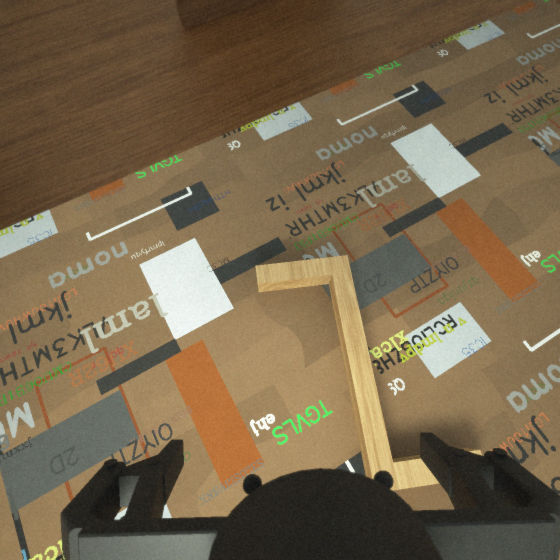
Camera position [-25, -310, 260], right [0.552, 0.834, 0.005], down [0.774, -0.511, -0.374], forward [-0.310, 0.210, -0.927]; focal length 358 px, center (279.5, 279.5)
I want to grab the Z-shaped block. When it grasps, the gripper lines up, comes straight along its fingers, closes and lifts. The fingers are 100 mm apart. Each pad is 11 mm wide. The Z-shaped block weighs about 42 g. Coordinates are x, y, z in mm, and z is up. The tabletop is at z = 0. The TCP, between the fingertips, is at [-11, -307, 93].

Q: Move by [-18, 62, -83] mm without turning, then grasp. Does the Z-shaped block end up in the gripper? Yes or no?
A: Yes

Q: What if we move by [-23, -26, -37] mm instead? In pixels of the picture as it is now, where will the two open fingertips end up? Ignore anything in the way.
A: [136, 437] and [328, 431]

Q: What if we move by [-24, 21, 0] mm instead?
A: [199, 374] and [418, 368]

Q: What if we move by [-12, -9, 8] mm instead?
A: [145, 440] and [391, 433]

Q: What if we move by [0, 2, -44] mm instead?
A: [207, 443] and [393, 438]

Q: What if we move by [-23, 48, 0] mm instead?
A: [251, 344] and [463, 339]

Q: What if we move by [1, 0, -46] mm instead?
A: [205, 447] and [390, 442]

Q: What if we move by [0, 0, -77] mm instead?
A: [213, 443] and [375, 438]
